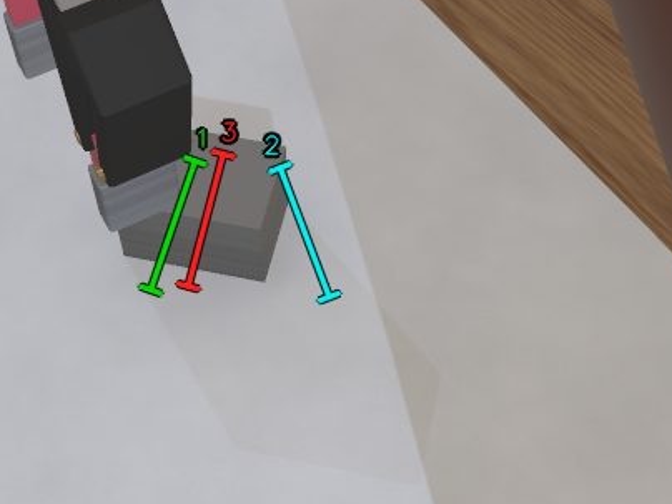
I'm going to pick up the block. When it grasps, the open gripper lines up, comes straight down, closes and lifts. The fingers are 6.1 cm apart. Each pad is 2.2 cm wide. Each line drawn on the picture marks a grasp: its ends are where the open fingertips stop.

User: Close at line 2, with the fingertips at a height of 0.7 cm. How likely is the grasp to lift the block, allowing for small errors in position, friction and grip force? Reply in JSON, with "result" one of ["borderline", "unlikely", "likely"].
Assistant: {"result": "unlikely"}
